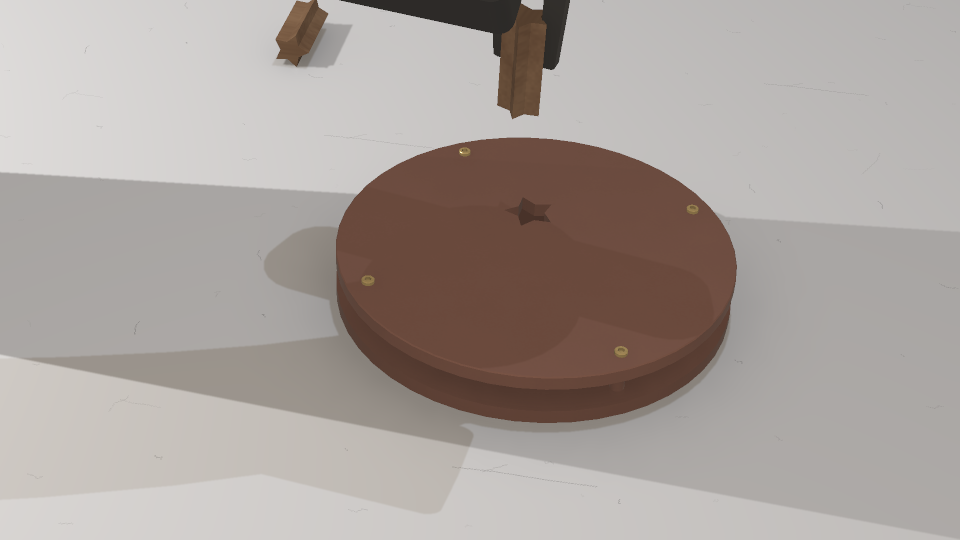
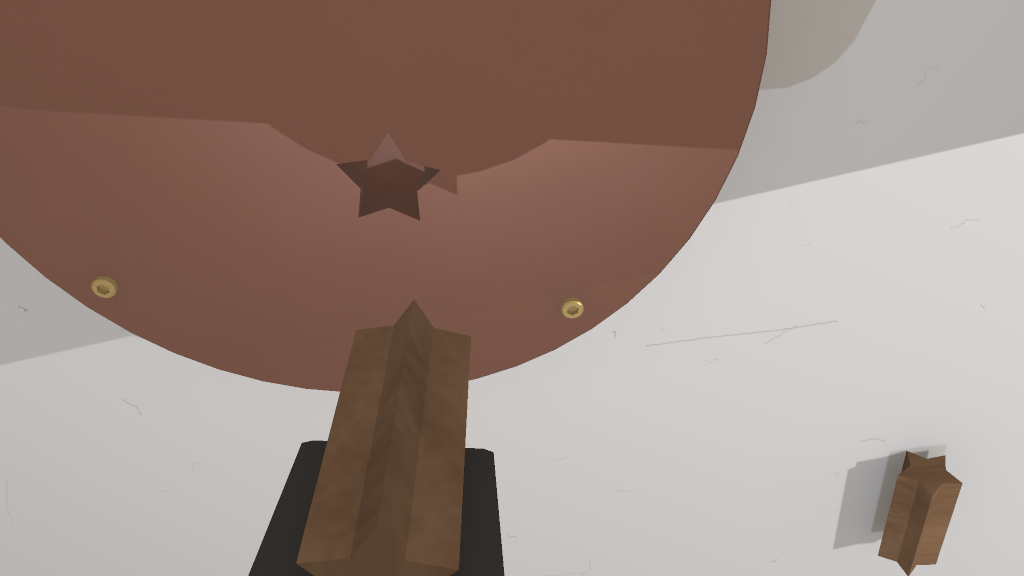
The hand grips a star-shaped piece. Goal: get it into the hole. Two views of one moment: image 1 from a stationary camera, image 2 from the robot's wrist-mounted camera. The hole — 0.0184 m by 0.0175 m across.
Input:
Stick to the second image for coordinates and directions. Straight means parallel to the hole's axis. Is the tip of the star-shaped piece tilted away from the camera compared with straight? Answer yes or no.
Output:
yes
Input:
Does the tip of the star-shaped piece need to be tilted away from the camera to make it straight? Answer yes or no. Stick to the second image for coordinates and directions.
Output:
no
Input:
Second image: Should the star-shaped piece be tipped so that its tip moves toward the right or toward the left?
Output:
Its tip should move toward the left.
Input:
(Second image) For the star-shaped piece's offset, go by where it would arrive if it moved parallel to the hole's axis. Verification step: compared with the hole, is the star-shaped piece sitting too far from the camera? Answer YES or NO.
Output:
YES
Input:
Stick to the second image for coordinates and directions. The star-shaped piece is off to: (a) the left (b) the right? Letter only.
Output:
b
